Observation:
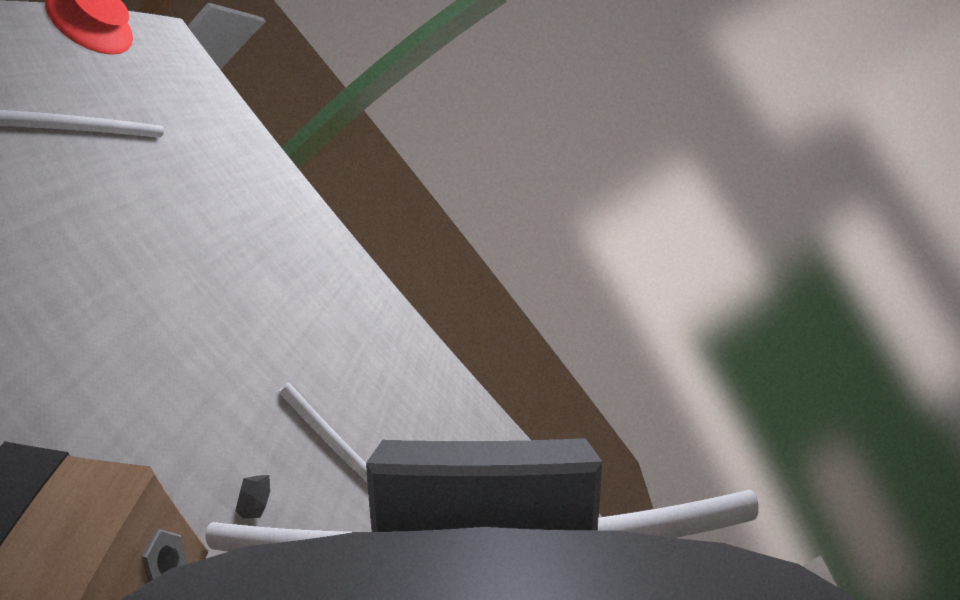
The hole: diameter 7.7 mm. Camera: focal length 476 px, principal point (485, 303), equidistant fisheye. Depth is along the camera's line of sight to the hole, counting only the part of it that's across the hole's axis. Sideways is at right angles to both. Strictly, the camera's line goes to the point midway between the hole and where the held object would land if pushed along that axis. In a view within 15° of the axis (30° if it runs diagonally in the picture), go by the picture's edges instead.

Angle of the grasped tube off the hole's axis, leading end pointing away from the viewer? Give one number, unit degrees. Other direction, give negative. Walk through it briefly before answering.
If it were straight, the grasped tube would be seen about 54° from end-on
It's seen about 53° from end-on
Its tail end leans 54 - 53 = 1° toward the viewer, so its leading end points away from the viewer
=> +1
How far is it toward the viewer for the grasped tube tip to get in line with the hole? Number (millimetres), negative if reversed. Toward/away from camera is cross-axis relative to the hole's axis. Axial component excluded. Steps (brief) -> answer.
Leading end at (213, 535), hole at (168, 562)
Gap along the axis ≈ 0.3 mm
Pushed straight in, it lands at (213, 535)
Its miss has a component of 42.8 px away from the viewer
Scale that way ≈ 2.4 px/mm
Offset = 42.8 / 2.4 = 17.8 mm
=> +17.8
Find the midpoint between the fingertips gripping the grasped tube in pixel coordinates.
(484, 535)
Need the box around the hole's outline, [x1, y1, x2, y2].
[158, 546, 178, 578]
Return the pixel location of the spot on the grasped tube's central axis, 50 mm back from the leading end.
(391, 547)
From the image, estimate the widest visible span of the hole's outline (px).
32 px
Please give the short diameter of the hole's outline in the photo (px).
21 px
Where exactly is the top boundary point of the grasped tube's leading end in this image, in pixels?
(214, 522)
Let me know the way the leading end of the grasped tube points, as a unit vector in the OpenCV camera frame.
[-0.99, 0.11, 0.06]
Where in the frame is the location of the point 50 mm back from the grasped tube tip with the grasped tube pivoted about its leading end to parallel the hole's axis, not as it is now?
(393, 548)
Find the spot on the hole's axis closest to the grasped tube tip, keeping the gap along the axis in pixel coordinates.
(169, 562)
